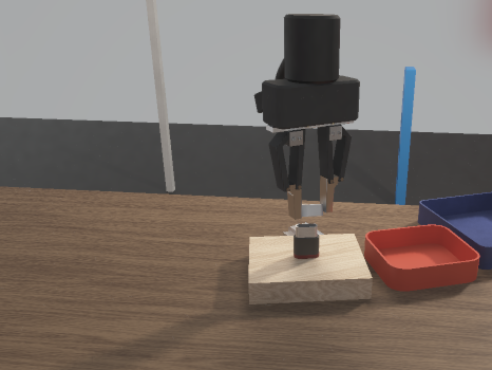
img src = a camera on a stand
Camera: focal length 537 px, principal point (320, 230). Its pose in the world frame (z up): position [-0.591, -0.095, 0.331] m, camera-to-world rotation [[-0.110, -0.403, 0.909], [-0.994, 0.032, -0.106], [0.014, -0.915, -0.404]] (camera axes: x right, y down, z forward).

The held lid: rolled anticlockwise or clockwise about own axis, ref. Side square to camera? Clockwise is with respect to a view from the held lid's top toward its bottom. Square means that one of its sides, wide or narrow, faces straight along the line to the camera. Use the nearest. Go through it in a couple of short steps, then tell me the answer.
Across its bottom, its midline runs from (298, 216) to (322, 215)
Square to the camera, that would run from (296, 216) to (324, 215)
So it's rolled about 30° anticlockwise
So: anticlockwise
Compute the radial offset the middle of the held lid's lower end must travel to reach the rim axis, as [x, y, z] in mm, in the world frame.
[-5.0, 5.2, 0.0]
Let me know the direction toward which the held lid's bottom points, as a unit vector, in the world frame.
[-0.33, 0.00, -0.94]
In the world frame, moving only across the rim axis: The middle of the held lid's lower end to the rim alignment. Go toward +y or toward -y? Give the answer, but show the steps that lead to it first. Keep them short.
Move to the right ≈ -4.7 mm, along [-0.09, -1.00, 0.00]
Move further from the camera ≈ -5.5 mm, along [1.00, -0.09, 0.00]
y: -4.7 × -1.0 + -5.5 × -0.09 = 5.2 mm
So: +y
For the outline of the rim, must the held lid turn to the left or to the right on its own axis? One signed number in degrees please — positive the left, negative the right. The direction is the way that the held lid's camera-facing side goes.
25
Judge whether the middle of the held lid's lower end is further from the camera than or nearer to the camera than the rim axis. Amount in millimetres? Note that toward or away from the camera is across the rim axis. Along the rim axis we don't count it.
Unclear from this view: somewhere between 2.0 mm further and 16.0 mm further. A closer look or another angle would help.
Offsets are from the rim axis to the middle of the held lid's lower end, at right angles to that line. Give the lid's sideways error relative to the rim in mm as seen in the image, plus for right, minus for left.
+4.7 mm
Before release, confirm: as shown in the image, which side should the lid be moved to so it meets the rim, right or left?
Left
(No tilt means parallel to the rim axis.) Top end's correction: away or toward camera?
toward
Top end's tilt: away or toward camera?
away
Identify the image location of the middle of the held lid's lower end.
(310, 216)
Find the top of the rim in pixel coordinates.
(306, 225)
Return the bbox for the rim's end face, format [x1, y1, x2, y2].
[295, 223, 317, 227]
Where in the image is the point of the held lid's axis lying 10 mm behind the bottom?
(310, 208)
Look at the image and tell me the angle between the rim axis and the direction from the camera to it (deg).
67
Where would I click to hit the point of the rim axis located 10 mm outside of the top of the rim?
(306, 217)
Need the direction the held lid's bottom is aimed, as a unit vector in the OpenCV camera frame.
[0.02, 1.00, 0.08]
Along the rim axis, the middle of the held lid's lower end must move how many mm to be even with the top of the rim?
10.2 mm
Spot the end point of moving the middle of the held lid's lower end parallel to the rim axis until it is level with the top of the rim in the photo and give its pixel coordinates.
(310, 223)
